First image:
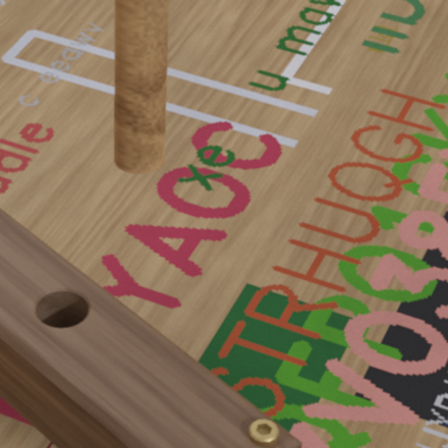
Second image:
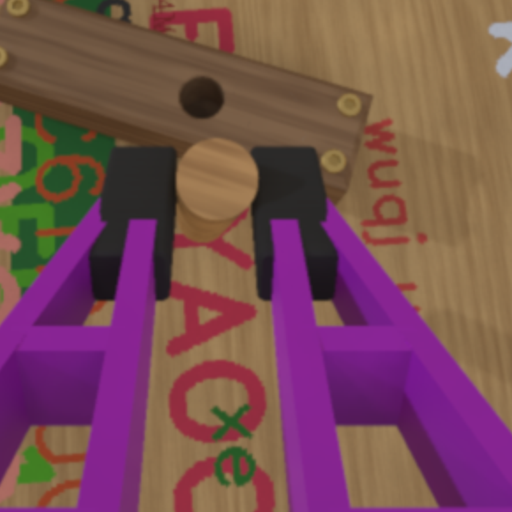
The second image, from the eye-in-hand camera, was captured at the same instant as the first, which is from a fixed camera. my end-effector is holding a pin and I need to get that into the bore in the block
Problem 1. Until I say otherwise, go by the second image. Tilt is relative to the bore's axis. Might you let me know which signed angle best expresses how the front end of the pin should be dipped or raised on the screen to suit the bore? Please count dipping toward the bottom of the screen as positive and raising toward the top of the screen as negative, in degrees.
+5°
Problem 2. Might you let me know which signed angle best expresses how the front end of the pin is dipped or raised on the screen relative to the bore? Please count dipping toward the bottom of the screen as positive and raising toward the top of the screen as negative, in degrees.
-5°
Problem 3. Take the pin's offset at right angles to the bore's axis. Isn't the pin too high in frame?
No
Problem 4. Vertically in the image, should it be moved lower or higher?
Higher
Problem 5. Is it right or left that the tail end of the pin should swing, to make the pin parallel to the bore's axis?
left
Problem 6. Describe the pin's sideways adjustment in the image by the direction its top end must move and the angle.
Left, 3°
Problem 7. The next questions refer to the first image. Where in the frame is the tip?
(139, 160)
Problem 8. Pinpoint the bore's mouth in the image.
(62, 307)
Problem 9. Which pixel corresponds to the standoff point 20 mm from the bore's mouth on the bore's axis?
(59, 237)
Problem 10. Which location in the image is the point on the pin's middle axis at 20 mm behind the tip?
(140, 79)
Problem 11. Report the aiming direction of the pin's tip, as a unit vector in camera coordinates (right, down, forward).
[-0.02, 0.79, 0.62]
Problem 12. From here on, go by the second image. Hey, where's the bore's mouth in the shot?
(202, 96)
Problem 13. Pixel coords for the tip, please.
(202, 216)
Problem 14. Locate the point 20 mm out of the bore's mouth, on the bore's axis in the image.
(200, 67)
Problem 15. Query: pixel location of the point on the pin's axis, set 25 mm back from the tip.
(207, 205)
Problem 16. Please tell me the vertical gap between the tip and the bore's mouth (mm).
16.9 mm
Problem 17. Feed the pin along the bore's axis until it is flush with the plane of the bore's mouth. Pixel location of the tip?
(203, 229)
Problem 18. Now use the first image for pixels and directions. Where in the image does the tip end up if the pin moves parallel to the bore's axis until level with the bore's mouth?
(138, 218)
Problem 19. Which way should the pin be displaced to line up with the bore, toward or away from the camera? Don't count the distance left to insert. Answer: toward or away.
toward
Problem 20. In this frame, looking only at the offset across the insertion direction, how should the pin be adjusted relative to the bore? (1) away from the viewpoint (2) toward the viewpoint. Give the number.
2
